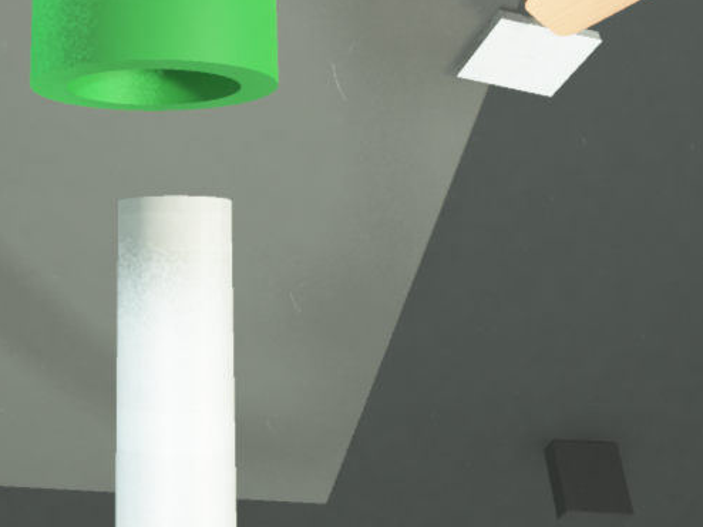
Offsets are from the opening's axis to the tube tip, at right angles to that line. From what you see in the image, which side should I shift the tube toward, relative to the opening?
The left
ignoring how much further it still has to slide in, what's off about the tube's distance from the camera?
it's too close
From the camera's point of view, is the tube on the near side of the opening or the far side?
The near side.
